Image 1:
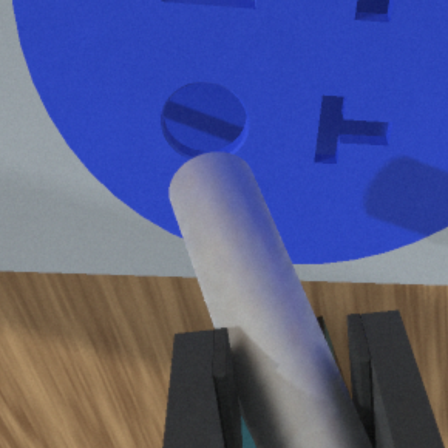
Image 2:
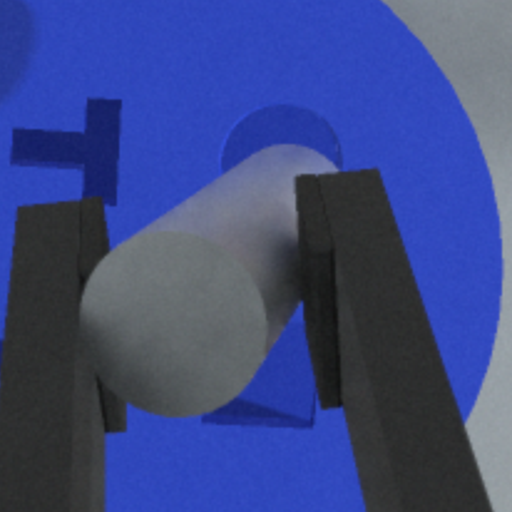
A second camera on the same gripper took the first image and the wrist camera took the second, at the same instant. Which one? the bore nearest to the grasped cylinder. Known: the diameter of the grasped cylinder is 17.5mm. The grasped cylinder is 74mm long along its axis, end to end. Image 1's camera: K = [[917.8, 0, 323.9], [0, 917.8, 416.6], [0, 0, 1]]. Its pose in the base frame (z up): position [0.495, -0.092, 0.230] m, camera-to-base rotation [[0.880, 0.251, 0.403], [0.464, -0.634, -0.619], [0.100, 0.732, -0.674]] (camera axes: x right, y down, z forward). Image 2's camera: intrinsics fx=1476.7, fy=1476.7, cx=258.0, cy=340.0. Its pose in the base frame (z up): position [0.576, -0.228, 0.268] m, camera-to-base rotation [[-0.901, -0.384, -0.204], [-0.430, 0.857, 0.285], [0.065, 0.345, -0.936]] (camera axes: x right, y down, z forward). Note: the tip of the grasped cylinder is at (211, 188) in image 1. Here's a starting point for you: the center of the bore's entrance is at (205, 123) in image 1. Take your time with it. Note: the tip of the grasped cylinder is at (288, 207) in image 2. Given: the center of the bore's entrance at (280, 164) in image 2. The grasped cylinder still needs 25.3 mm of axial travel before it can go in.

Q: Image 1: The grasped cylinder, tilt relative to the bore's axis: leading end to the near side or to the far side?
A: Near side
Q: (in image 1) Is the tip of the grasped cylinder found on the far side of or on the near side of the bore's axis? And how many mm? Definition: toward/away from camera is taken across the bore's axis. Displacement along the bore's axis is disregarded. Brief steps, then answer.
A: Image 1: leading end at (211, 188), bore at (205, 123)
Image 2: leading end at (288, 207), bore at (280, 164)
Let g be the gap along the axis, d the offset away from image 1's camera, and s the offset to the right in image 1
s ≈ 1.0 mm
In image 1 it looks 12.4 mm out along the axis: 0.49 g + 0.87 d = 12.4
In image 2 it looks 6.0 mm out along the axis: 0.24 g - 0.91 d - 0.34 s = 6.0
Solving: g = 25.7 mm, d = -0.2 mm
So: 0.2 mm to the near side
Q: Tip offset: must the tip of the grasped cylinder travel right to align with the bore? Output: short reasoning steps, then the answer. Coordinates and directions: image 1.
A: Leading end at (211, 188), bore at (205, 123)
Gap along the axis ≈ 25.3 mm
Pushed straight in, it lands at (209, 123)
Its miss has a component of 4.5 px right
Scale that way ≈ 4.6 px/mm
Offset = 4.5 / 4.6 = 1.0 mm
So: No
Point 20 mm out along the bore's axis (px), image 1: (206, 174)
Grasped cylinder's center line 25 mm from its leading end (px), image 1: (245, 274)
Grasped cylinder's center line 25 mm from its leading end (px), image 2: (258, 237)
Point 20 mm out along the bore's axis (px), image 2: (291, 196)
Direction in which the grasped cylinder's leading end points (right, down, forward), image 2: [0.16, -0.23, 0.96]
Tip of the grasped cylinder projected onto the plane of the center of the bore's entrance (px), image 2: (274, 164)
